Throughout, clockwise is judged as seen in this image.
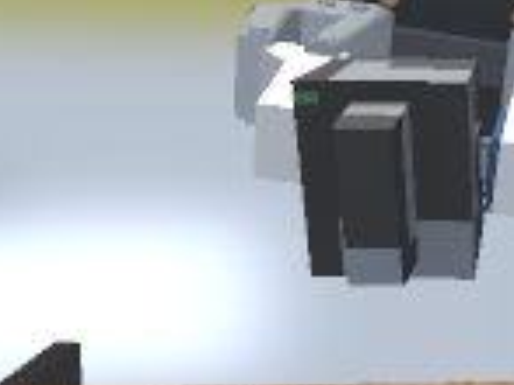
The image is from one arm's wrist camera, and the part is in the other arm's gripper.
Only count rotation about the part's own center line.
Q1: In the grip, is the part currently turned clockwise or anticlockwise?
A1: Anticlockwise
